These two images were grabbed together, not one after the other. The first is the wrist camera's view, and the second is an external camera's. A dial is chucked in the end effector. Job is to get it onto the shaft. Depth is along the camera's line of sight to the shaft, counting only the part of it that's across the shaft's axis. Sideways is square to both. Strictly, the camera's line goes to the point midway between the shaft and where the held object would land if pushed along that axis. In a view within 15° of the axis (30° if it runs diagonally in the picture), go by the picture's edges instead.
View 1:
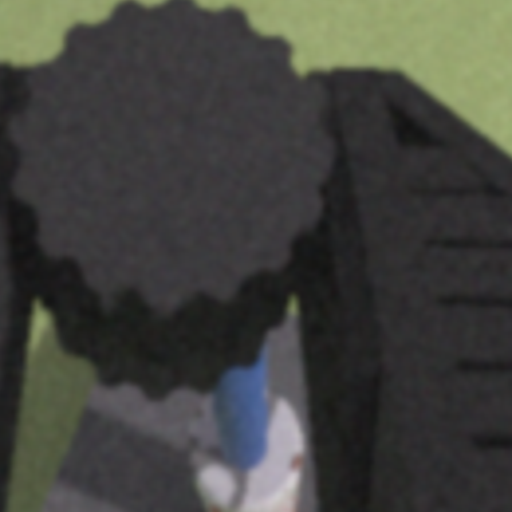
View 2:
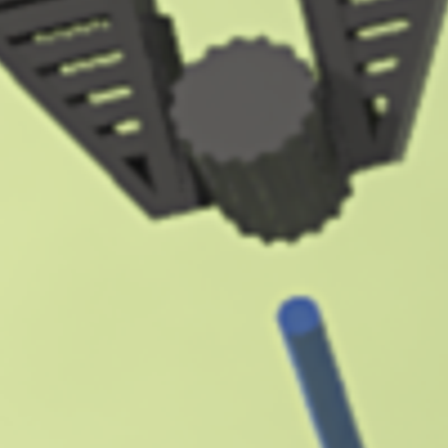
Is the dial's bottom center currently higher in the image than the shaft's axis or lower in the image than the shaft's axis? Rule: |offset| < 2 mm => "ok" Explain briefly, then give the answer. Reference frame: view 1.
Bottom at [165, 259], shaft at [230, 332]
Gap along the axis ≈ 26.7 mm
Pushed straight on, it lands at [188, 347]
Its miss has a component of 15.0 px toward the bottom of the picture
Scale that way ≈ 13.5 px/mm
Offset = 15.0 / 13.5 = 1.1 mm
So: ok
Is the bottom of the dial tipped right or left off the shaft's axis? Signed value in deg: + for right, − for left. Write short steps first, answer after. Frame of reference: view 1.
Bottom at [165, 259]
10 mm back along its center line: [168, 204]
If it were straight, that would be at [153, 212]
The difference has a component of 14.5 px right
At about 17.7 px/mm, that's 14.5 / 17.7 = 0.8 mm
Its top leans asin(0.8 / 10) = 5° that way, so its bottom points left
So: -5
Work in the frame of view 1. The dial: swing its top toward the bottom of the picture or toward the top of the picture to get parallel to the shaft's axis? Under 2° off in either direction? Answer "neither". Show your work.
Bottom at [165, 259]
10 mm back along its center line: [168, 204]
If it were straight, that would be at [153, 212]
The difference has a component of 8.4 px toward the top of the picture
At about 17.98 px/mm, that's 8.4 / 17.98 = 0.5 mm
Its top leans asin(0.5 / 10) = 3° that way, so its bottom points toward the bottom of the picture
So: Down
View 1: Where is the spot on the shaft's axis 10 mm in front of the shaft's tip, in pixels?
[226, 302]
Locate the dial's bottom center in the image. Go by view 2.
[286, 183]
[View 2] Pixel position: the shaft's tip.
[298, 314]
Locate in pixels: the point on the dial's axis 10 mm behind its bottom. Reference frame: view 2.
[264, 140]
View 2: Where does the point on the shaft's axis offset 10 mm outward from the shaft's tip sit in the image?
[283, 271]
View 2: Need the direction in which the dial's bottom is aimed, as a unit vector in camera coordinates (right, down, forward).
[0.08, 0.46, 0.89]
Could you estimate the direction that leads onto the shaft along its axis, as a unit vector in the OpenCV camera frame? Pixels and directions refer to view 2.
[0.01, 0.52, 0.86]
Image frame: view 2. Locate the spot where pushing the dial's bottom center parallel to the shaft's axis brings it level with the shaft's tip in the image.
[324, 301]
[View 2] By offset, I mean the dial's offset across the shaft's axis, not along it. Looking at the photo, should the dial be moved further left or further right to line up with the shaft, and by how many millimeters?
Further left, 3.4 mm
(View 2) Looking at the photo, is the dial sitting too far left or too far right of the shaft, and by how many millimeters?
Too far right, 3.4 mm
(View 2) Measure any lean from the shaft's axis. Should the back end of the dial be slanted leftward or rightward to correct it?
It should be slanted rightward.
